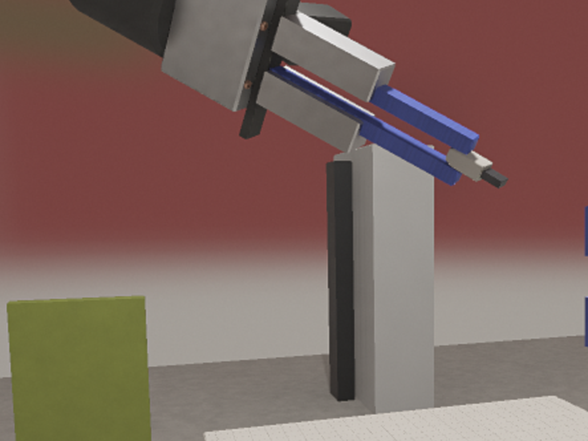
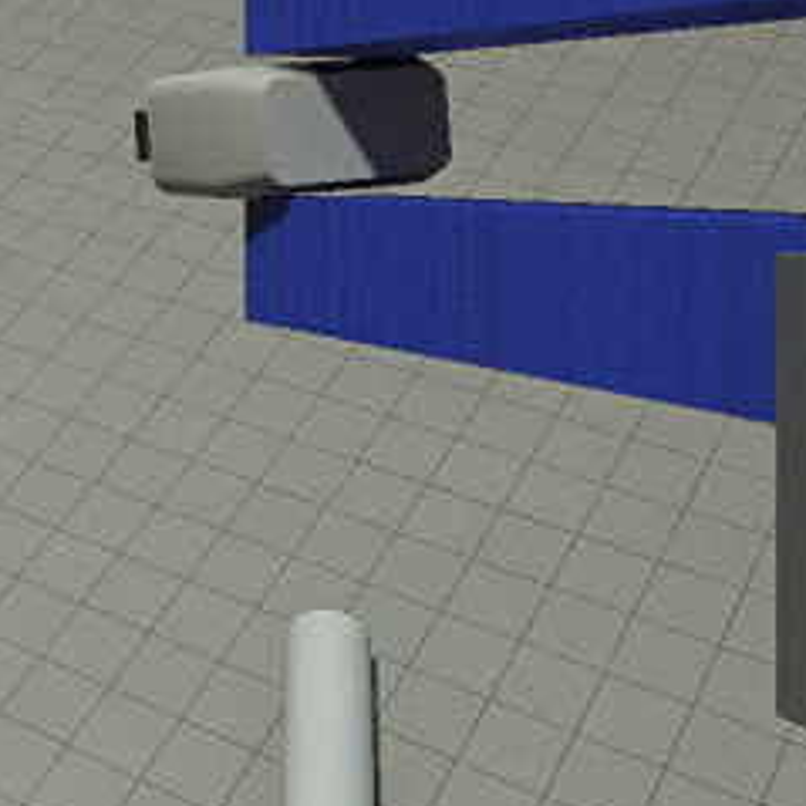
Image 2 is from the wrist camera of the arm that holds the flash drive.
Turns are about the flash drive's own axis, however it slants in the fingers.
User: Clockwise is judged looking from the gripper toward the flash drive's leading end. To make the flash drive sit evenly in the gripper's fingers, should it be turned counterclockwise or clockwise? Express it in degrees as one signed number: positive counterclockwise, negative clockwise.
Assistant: -5
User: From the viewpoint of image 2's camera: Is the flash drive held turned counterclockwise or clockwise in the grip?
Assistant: Counterclockwise
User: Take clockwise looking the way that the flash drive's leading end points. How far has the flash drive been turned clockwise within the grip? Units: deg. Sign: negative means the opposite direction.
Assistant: -5
